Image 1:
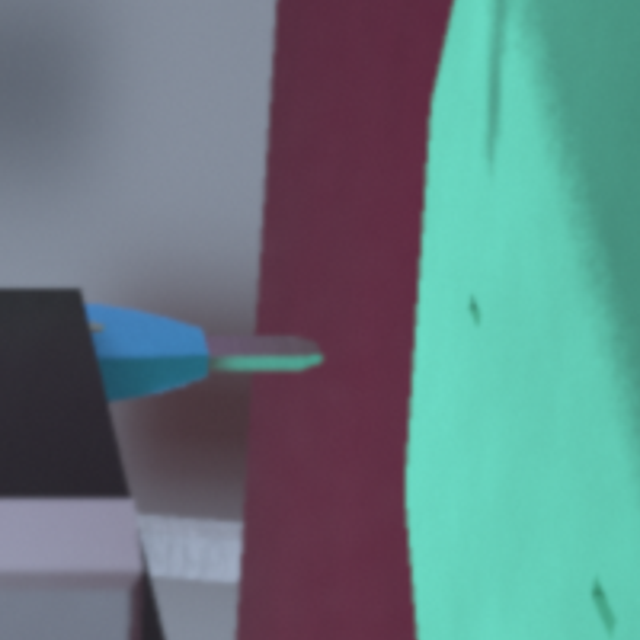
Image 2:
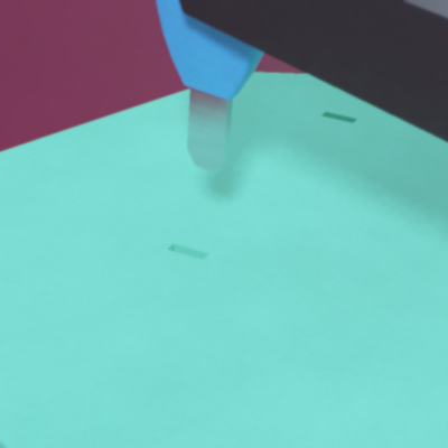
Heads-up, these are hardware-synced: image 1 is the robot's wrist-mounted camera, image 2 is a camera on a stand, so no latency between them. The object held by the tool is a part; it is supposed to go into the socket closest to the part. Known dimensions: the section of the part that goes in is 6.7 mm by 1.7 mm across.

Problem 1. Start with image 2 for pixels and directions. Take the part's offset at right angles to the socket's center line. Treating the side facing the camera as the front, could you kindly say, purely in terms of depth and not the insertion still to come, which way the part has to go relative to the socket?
Toward the back
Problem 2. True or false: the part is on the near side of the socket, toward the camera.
True
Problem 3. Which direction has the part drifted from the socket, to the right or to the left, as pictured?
It has drifted to the right.
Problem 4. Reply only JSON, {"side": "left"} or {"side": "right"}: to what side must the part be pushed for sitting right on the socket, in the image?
{"side": "left"}
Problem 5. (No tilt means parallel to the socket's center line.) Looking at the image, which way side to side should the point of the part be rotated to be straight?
Right
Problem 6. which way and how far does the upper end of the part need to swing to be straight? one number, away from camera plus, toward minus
+5°
